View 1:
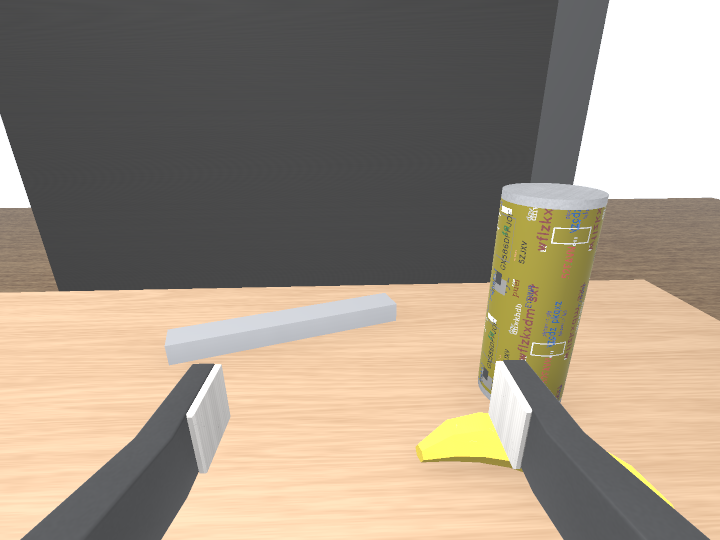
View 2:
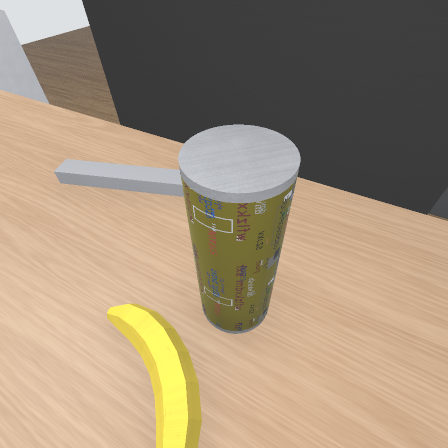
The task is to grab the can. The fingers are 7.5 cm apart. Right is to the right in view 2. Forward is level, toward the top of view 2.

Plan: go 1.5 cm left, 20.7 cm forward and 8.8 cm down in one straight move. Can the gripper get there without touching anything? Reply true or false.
false
